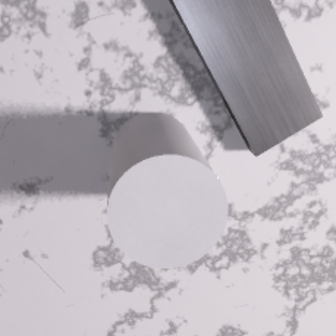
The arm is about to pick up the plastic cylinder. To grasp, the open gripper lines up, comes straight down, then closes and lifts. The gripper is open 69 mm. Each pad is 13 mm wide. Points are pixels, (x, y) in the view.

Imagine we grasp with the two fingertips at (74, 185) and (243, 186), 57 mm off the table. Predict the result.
It's held firmly, and lifts cleanly.
